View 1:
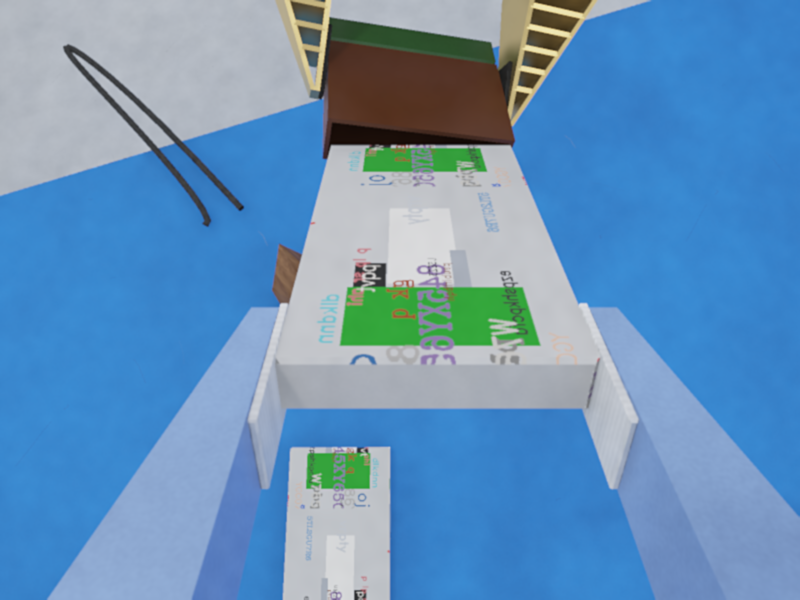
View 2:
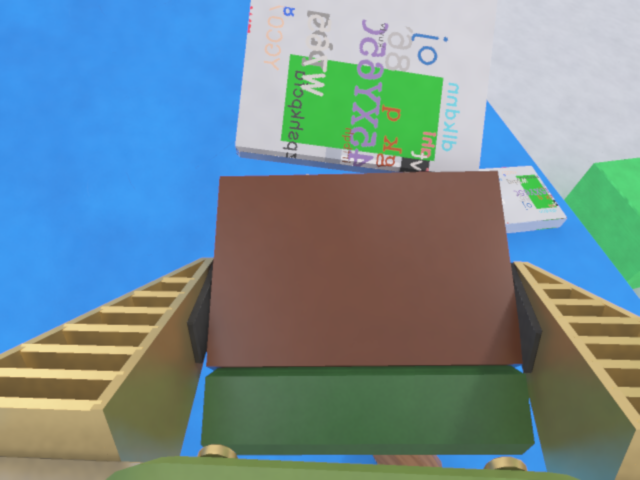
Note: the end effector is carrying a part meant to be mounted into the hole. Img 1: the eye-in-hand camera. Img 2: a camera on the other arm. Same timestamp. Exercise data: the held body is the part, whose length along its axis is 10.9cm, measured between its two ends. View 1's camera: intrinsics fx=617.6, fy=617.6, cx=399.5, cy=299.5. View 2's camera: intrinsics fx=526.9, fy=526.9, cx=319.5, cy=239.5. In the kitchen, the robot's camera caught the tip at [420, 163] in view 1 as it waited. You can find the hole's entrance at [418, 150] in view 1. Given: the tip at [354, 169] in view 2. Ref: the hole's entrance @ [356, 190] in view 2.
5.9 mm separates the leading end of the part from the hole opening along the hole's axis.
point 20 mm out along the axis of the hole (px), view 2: [354, 118]
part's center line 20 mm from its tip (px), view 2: [363, 87]
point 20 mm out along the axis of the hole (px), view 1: [423, 193]
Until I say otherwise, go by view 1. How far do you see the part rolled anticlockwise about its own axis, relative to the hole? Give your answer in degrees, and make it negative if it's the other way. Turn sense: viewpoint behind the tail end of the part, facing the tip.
+11
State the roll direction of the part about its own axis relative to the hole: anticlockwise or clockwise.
anticlockwise
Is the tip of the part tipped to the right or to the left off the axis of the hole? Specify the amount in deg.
right, 1°
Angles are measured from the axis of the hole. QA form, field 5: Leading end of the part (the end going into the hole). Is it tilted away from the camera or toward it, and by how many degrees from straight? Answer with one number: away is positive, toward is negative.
22°
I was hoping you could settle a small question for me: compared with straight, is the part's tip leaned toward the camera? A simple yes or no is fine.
No
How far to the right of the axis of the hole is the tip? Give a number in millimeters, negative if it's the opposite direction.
+0.1
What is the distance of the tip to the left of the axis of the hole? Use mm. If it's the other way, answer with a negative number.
-0.1
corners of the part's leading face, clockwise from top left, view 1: [333, 147], [508, 147], [505, 178], [335, 178]
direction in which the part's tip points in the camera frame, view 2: [-0.11, 0.99, 0.00]
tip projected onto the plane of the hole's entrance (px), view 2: [355, 190]
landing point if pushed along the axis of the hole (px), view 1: [419, 150]
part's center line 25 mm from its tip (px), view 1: [422, 194]
